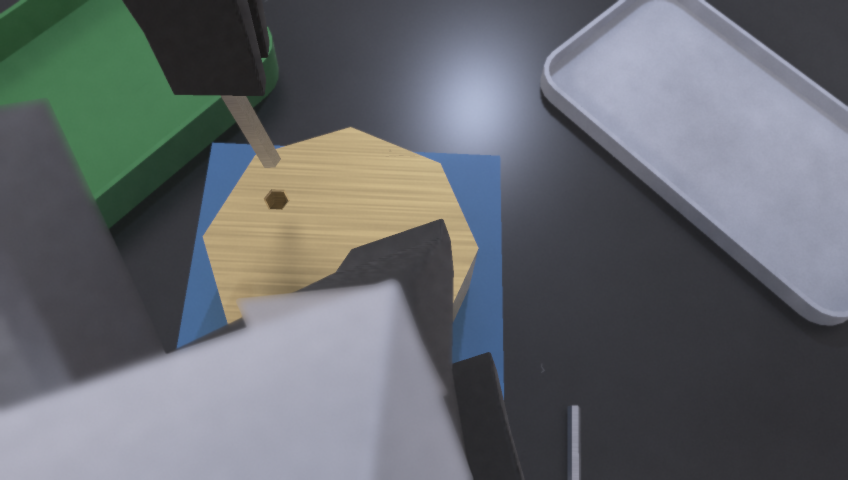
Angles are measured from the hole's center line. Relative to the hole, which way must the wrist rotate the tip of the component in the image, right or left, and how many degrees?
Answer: Left, 8.8 degrees

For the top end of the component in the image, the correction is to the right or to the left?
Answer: right

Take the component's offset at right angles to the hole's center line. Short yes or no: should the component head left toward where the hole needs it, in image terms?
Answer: Yes

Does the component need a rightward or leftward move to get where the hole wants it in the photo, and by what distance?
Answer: Leftward, 1.2 mm

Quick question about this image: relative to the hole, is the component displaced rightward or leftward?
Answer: It's displaced rightward.
